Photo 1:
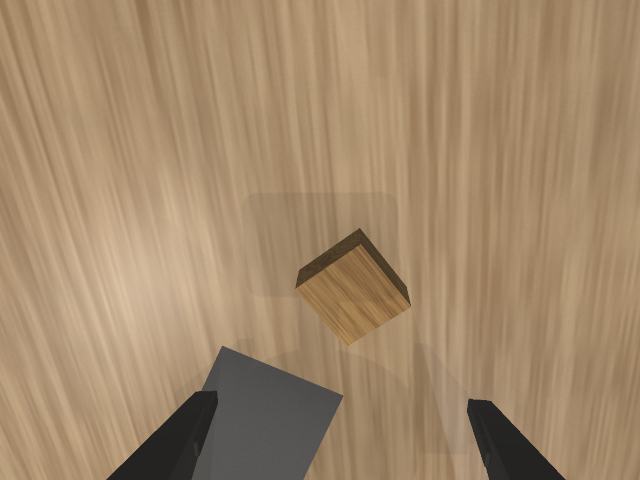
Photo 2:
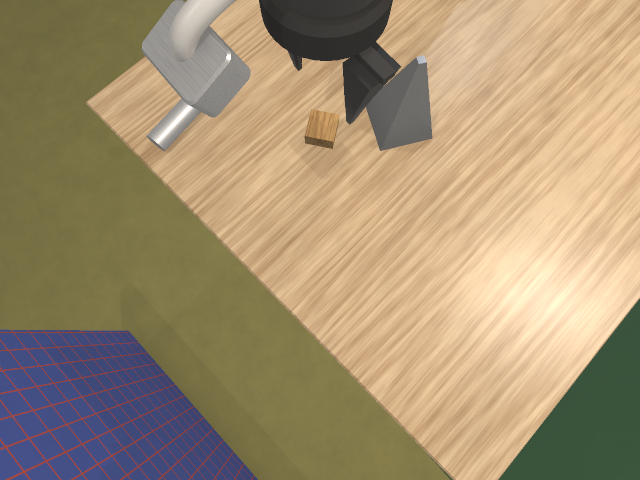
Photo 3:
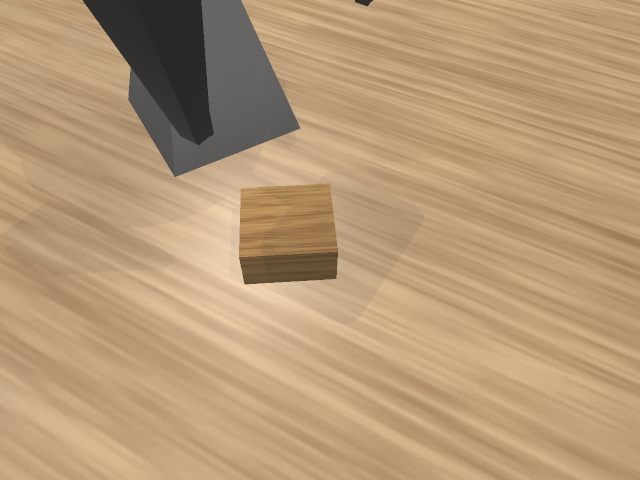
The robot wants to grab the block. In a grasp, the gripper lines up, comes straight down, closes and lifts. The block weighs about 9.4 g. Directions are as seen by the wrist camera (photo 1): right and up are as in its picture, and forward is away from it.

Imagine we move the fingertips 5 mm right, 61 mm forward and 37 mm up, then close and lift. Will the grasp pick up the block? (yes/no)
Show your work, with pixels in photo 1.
Open fingertips: [262, 252] and [431, 255]
Their height above the table: 5 mm
Way in: clear.
The fingers overlap it by 11 mm from their tips.
They meet a corner or a slope.
That's too steep for friction to hold.
Answer: no

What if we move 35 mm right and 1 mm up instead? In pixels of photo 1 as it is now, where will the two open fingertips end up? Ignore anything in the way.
[348, 392] and [601, 400]

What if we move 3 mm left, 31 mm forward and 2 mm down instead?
[229, 373] and [430, 379]

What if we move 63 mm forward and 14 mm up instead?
[251, 309] and [418, 313]

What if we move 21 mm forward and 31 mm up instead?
[232, 274] and [446, 278]

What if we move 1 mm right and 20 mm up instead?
[223, 322] and [472, 328]

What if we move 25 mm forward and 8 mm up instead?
[234, 346] and [442, 351]

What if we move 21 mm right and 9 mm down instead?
[296, 431] and [548, 440]

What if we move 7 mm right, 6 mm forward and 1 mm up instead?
[245, 387] and [485, 394]
